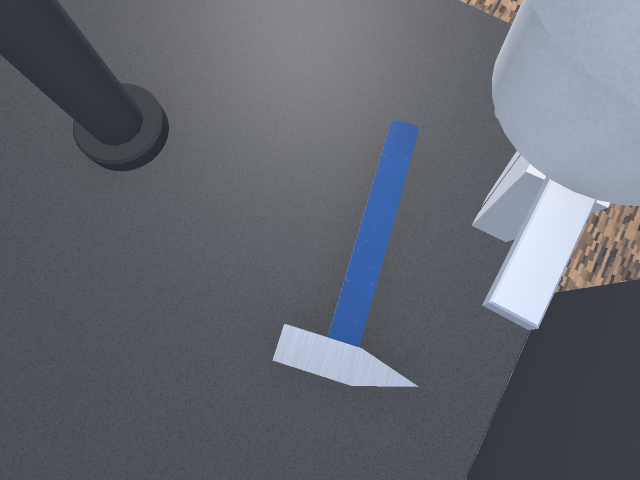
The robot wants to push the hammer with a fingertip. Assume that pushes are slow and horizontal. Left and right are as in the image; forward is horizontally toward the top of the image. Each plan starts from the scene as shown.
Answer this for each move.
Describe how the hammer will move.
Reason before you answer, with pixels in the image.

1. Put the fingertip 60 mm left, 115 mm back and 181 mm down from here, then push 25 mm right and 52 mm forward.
Center of mass: (338, 343)
Path: (347, 404) to (374, 342)
Looking along the push, its line passes 29 mm right of the center of mass.
Pushing on the right turns it counterclockwise.
Answer: It slides, and turns counterclockwise by about 35° (seen from above).

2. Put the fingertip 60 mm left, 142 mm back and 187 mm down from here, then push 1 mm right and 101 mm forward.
Center of mass: (338, 343)
Path: (347, 436) to (347, 317)
Looking along the push, its line passes 9 mm right of the center of mass.
Pushing on the right turns it counterclockwise.
Answer: It slides, and turns counterclockwise by about 20° (seen from above).

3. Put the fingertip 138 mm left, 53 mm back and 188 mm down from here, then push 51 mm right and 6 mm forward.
Center of mass: (338, 343)
Path: (261, 331) to (317, 324)
Looking along the push, its line passes 19 mm left of the center of mass.
Pushing on the left turns it clockwise.
Answer: It slides, and turns clockwise by about 15° (seen from above).

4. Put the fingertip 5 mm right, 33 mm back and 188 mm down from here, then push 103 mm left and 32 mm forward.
Center of mass: (338, 343)
Path: (415, 308) to (305, 274)
Looking along the push, its line passes 51 mm right of the center of mass.
Pushing on the right turns it counterclockwise.
Answer: It slides, and turns counterclockwise by about 55° (seen from above).

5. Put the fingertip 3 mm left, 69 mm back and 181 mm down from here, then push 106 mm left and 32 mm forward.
Center of mass: (338, 343)
Path: (410, 349) to (292, 312)
Looking along the push, its line passes 14 mm right of the center of mass.
Pushing on the right turns it counterclockwise.
Answer: It slides, and turns counterclockwise by about 30° (seen from above).
